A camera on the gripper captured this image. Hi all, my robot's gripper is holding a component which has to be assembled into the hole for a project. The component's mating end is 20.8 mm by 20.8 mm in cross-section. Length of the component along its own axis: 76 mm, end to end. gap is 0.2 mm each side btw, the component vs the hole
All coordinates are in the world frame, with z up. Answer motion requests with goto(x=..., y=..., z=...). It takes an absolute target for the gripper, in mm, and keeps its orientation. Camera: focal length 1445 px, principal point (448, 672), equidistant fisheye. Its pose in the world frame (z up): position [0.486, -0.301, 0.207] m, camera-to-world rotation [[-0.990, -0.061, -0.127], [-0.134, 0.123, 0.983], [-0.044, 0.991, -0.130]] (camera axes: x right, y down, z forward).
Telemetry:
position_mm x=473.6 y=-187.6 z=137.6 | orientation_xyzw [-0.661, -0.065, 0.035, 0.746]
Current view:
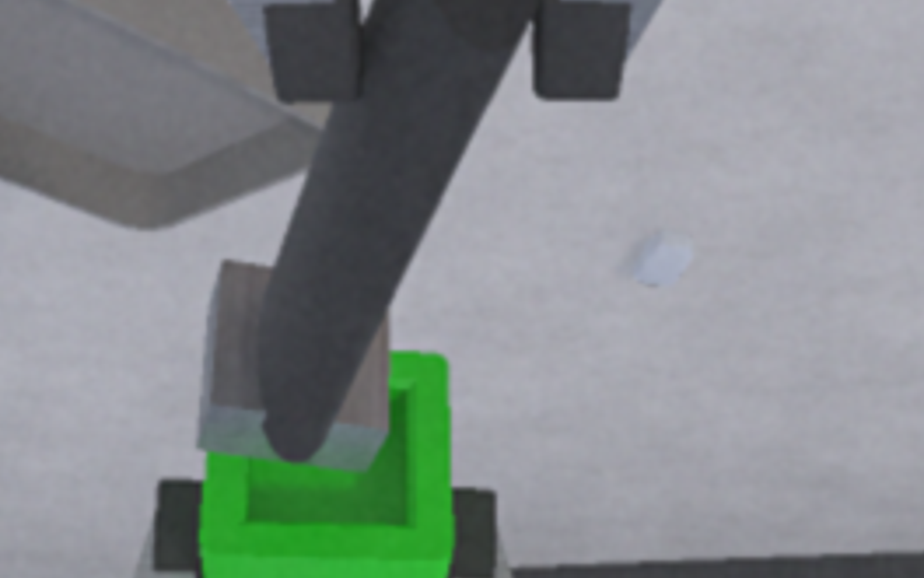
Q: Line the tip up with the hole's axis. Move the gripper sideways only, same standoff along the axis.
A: goto(x=467.3, y=-187.8, z=137.3)

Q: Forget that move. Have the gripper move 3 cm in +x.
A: goto(x=503.6, y=-187.6, z=137.6)
